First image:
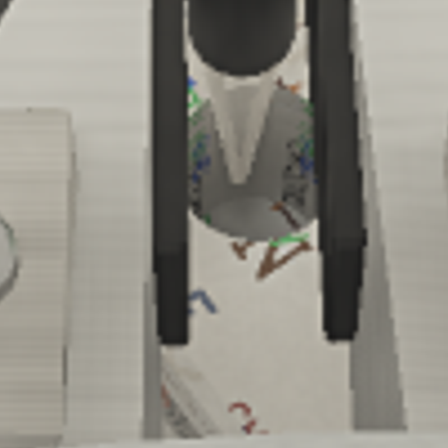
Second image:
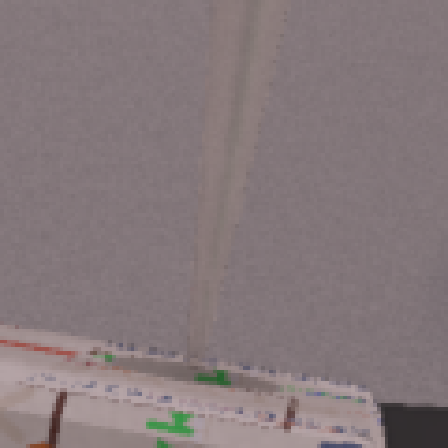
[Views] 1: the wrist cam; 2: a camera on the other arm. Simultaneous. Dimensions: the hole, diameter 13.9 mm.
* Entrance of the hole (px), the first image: x=257, y=161
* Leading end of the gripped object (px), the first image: x=238, y=177
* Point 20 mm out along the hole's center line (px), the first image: x=261, y=73
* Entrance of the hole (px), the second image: x=193, y=373
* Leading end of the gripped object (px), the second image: x=193, y=368
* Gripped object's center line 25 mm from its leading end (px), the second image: x=244, y=43
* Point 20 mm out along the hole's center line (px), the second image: x=235, y=108
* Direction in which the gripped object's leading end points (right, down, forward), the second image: [-0.15, 0.98, 0.12]
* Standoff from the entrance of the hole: 0 mm
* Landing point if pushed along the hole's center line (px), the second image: x=193, y=370
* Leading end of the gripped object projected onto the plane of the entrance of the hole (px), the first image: x=238, y=177
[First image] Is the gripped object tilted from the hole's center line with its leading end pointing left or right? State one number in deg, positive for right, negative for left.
0
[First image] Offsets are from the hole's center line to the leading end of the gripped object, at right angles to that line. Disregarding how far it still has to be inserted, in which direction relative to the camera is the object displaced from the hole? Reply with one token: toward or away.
toward
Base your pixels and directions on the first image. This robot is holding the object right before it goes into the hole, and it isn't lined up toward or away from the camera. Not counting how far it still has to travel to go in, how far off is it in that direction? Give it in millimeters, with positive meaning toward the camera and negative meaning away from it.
+1 mm
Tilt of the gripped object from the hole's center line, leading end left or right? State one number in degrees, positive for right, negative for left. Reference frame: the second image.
0
